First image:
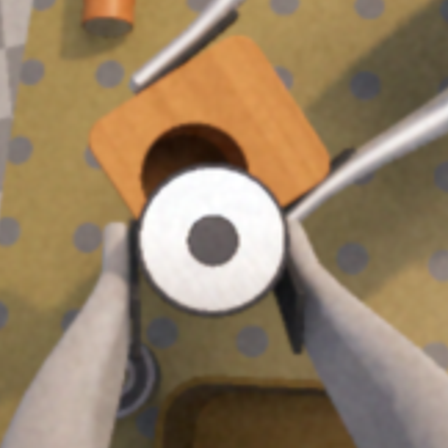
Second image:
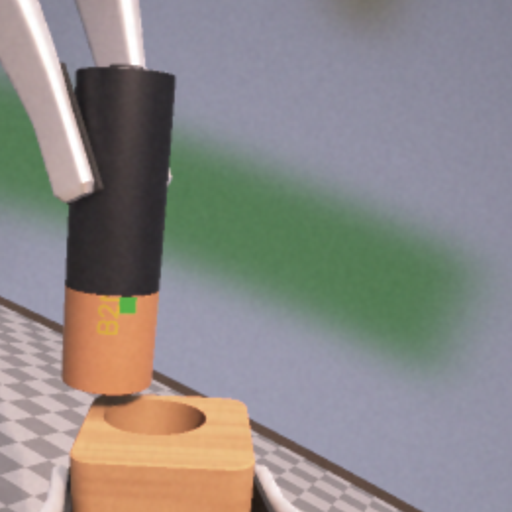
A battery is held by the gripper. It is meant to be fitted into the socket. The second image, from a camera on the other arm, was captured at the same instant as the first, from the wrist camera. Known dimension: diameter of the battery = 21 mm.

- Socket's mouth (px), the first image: (195, 176)
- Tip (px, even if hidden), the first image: (192, 249)
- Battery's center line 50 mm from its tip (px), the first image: (205, 243)
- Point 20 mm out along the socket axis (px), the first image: (201, 174)
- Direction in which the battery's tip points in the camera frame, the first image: [0.03, 0.01, 1.00]
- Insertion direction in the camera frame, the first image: [0.02, -0.06, 1.00]
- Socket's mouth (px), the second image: (154, 416)
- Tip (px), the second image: (106, 380)
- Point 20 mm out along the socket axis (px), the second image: (156, 328)
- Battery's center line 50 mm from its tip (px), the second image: (120, 162)
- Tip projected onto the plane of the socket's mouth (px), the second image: (106, 401)
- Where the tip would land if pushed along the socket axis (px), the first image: (191, 247)

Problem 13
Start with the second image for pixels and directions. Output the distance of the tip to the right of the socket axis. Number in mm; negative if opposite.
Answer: -11.1

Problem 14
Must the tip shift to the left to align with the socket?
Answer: No

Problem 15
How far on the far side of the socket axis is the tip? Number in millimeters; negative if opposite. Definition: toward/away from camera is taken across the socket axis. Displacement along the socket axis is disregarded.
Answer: 10.0

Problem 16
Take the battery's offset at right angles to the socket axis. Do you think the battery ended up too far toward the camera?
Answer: No

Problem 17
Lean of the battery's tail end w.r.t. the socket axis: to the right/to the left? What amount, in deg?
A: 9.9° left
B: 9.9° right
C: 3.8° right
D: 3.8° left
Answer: C

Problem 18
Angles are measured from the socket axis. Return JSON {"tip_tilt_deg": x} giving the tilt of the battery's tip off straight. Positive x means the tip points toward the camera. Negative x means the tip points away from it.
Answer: {"tip_tilt_deg": -1.8}

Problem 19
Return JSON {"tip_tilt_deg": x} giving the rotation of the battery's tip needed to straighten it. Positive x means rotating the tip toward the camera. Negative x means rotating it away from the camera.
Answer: {"tip_tilt_deg": 1.8}

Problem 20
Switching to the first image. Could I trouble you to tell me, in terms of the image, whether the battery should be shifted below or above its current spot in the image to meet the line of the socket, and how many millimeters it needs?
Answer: Above, 14.9 mm
